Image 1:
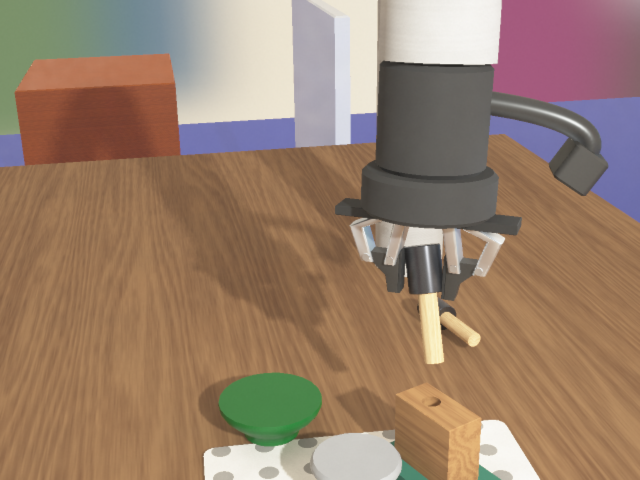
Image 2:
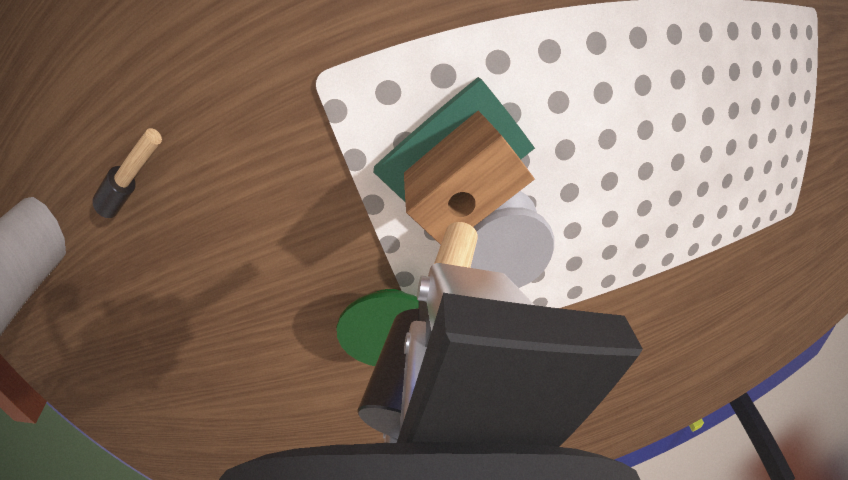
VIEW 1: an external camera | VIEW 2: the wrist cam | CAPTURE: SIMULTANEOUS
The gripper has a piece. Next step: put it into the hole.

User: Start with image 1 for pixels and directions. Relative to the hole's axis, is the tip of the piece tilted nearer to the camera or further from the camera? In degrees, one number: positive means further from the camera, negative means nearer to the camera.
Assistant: -20

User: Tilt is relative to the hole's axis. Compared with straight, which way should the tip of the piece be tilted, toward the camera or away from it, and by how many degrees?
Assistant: Away from the camera, 20°

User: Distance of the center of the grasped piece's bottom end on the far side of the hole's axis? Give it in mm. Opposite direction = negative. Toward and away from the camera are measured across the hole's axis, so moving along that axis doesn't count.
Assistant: 4

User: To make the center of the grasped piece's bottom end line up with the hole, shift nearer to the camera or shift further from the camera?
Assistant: nearer

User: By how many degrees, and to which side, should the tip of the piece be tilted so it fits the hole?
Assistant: 8° to the left

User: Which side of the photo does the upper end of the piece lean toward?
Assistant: The left.
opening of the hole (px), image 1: x=431, y=401
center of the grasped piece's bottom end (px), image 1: x=434, y=362
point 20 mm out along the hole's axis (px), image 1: x=432, y=373
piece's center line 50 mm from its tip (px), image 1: x=425, y=281
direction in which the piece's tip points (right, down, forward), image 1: [0.11, 0.99, 0.02]
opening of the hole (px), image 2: x=461, y=204
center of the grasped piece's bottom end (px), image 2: x=461, y=234
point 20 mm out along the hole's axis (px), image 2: x=470, y=229
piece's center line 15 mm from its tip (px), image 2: x=452, y=263
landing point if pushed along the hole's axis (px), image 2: x=451, y=202
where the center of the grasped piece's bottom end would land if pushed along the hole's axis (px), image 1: x=433, y=397

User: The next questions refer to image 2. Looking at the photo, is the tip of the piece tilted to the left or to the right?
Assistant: To the right.
